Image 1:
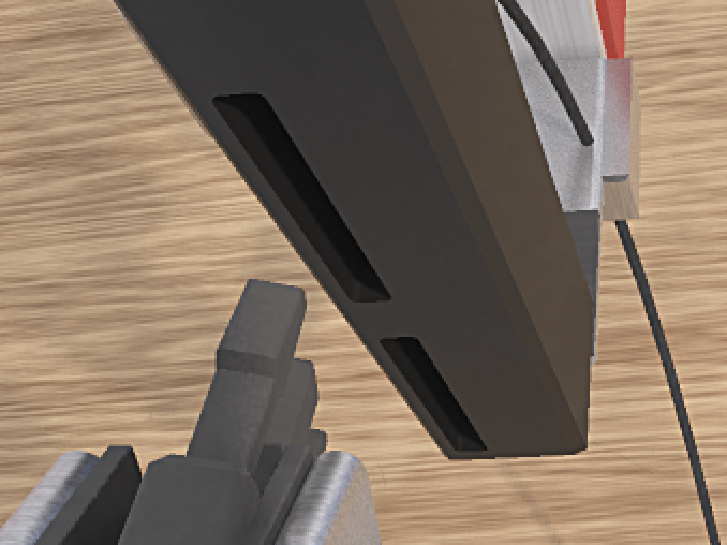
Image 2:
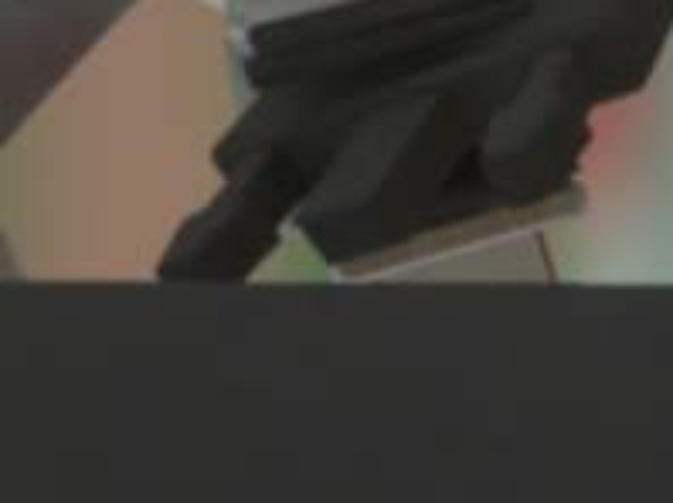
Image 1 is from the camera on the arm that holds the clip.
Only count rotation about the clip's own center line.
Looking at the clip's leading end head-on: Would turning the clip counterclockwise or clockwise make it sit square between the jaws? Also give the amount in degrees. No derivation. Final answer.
13 degrees clockwise
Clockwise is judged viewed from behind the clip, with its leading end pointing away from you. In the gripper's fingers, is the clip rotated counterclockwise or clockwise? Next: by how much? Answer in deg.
13 degrees clockwise
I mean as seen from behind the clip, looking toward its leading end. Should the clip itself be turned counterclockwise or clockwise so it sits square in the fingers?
Counterclockwise
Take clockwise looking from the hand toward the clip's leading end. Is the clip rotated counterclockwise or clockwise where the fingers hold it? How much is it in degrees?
13 degrees clockwise
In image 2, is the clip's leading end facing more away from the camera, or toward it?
Toward
